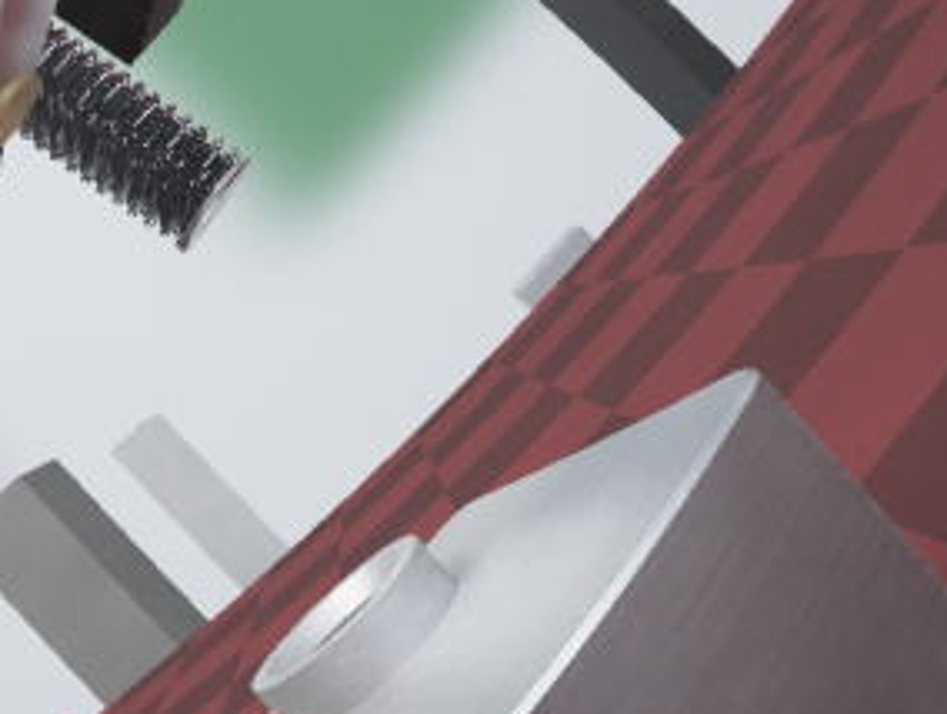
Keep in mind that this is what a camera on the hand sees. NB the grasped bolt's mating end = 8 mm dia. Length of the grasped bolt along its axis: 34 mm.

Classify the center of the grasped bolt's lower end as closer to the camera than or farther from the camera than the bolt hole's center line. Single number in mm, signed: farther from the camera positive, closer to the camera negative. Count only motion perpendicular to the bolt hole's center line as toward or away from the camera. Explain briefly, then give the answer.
Tip at (218, 207), bolt hole at (333, 613)
Gap along the axis ≈ 25.9 mm
Pushed straight in, it lands at (496, 488)
Its miss has a component of 23.9 px closer to the camera
Scale that way ≈ 2.72 px/mm
Offset = 23.9 / 2.72 = 8.8 mm
Answer: -8.8
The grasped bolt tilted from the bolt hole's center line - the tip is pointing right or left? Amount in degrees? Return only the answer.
10 deg right
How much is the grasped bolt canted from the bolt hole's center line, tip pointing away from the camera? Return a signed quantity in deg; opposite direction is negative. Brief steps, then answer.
If it were straight, the grasped bolt would be seen about 98° from end-on
It's seen about 94° from end-on
Its tail end leans 98 - 94 = 4° closer to the camera, so its tip points farther from the camera
Answer: 4
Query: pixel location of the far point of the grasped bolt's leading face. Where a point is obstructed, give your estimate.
(217, 214)
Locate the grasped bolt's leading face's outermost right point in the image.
(252, 159)
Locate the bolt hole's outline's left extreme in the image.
(284, 658)
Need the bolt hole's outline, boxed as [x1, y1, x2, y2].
[284, 566, 383, 660]
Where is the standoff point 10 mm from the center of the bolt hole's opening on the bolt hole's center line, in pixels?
(239, 515)
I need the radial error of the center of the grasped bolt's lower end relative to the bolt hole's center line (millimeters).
16.1
